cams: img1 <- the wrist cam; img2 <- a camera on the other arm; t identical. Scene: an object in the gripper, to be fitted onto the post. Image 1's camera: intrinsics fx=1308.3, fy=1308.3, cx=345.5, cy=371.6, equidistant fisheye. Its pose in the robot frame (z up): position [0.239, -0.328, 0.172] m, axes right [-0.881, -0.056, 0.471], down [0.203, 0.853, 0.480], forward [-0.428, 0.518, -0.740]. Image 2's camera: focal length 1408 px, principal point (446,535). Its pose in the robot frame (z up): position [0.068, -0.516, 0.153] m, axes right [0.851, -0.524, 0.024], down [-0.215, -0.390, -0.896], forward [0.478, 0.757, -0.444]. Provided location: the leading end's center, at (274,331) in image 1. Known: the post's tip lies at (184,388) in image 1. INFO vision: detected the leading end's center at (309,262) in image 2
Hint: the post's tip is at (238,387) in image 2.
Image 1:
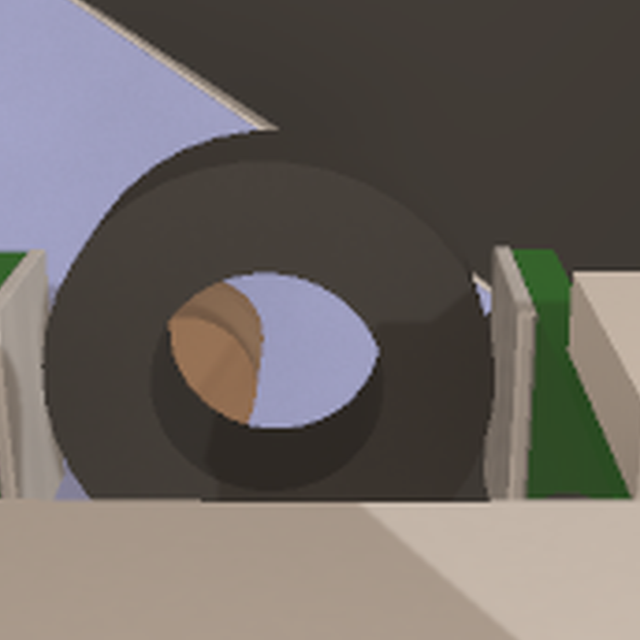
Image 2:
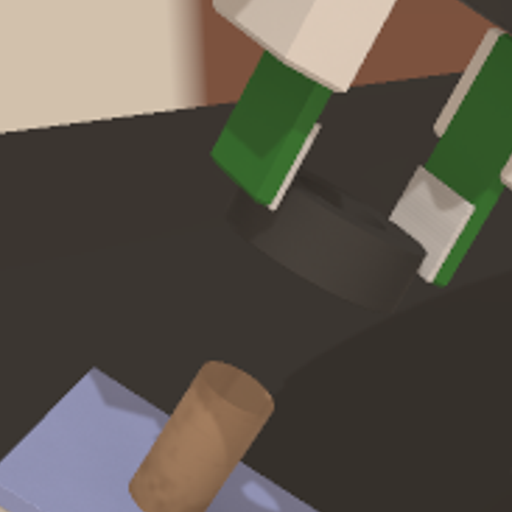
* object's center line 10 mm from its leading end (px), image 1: (268,370)
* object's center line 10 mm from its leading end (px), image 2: (334,218)

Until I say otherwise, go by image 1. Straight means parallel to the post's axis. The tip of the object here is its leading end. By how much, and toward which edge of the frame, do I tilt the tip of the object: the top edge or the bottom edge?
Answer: 9° toward the bottom edge
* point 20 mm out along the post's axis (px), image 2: (283,318)
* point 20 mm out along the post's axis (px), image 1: (169,428)

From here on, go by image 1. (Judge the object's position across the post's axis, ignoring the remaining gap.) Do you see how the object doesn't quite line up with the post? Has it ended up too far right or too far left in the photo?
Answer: It's ended up too far right.

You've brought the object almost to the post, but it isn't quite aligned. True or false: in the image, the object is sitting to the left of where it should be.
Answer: False

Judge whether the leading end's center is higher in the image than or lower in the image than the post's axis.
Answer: higher

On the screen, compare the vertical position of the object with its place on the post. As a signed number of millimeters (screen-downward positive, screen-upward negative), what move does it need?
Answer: +15 mm

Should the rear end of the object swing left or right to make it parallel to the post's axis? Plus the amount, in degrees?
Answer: right, 2 degrees

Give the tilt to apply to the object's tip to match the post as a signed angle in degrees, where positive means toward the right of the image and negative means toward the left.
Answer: -2°
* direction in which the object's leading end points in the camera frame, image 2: [-0.51, 0.81, 0.28]
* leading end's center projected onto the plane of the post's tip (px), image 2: (211,415)
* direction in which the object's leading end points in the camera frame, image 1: [0.00, -0.37, 0.93]
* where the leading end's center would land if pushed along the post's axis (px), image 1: (280,272)

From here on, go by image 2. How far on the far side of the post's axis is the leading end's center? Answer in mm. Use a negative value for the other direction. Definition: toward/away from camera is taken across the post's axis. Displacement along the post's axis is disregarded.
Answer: -19

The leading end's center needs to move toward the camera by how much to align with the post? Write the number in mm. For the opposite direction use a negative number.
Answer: -19
